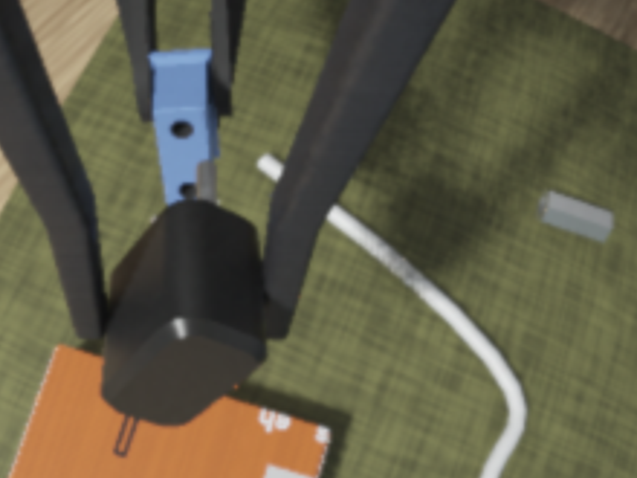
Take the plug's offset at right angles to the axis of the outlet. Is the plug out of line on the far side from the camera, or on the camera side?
On the camera side, 3 mm.
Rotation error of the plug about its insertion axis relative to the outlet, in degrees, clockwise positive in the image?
+37.1
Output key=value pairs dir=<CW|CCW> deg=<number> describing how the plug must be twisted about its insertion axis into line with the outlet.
dir=CCW deg=37.1
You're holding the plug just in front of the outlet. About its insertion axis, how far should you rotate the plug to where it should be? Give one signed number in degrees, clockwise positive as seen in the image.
-37.1°
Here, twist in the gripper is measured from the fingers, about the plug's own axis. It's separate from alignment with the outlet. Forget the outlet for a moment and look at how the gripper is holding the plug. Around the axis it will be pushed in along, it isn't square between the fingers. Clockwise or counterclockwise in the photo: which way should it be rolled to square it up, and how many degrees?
counterclockwise, 31.3 degrees
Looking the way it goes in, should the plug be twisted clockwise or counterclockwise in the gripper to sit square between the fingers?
It should be twisted counterclockwise in the gripper.
